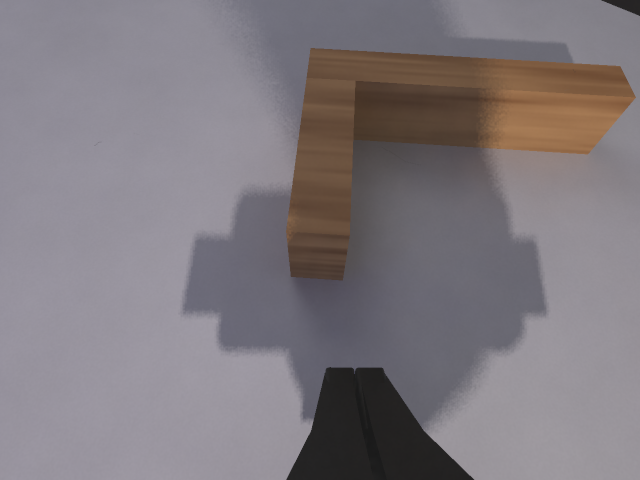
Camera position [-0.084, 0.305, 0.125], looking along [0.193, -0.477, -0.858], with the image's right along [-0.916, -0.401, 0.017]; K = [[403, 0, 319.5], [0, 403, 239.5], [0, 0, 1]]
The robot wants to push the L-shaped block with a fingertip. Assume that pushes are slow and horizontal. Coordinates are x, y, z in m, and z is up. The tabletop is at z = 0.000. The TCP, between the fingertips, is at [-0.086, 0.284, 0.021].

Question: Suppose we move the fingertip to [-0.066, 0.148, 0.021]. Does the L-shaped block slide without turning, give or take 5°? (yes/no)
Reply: yes

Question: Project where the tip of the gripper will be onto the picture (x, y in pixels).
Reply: [428, 58]
